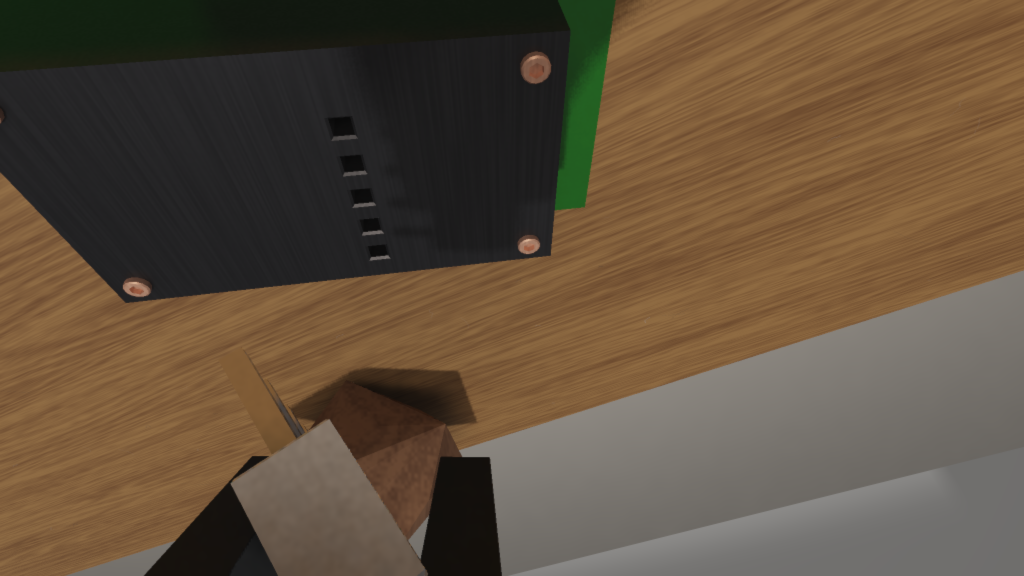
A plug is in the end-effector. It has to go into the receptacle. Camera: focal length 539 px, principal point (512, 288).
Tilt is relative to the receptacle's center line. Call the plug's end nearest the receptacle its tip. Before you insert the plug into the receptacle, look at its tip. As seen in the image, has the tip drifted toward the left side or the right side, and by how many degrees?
The left side, 31 degrees
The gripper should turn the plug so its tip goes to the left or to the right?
So the tip goes to the right.
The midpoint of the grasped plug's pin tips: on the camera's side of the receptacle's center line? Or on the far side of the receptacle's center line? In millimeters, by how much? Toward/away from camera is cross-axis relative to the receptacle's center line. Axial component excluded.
camera's side, 6 mm
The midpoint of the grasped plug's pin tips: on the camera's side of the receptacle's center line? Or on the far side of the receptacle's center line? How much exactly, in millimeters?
camera's side, 6 mm
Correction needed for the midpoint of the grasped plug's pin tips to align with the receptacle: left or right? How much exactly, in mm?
right, 10 mm
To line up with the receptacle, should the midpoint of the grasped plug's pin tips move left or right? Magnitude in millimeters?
right, 10 mm
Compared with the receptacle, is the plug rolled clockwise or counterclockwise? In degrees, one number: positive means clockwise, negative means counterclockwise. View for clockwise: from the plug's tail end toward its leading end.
+1
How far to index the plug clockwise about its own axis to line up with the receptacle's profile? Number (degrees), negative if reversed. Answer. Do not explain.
-1
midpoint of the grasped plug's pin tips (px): (280, 412)
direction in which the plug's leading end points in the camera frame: [-0.62, -0.68, 0.39]
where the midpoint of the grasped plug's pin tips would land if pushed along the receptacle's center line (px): (310, 168)
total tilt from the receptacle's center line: 31°
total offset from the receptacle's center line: 11 mm
